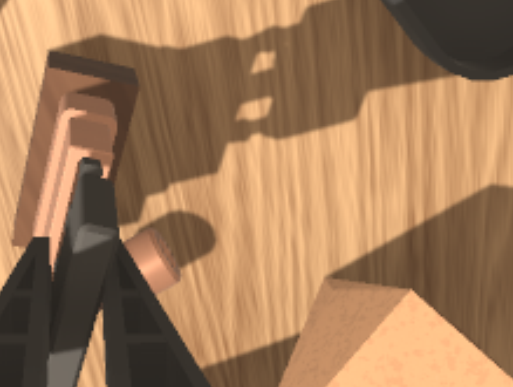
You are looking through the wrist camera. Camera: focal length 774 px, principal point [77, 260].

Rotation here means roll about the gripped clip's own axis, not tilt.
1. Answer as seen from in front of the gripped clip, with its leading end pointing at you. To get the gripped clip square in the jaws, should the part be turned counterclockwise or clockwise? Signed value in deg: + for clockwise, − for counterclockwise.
13

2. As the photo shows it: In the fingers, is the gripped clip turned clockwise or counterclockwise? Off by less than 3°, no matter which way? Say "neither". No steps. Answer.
Clockwise

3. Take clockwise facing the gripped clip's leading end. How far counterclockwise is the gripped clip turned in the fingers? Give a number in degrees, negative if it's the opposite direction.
13

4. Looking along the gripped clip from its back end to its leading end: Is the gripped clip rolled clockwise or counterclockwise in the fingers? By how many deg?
13° clockwise
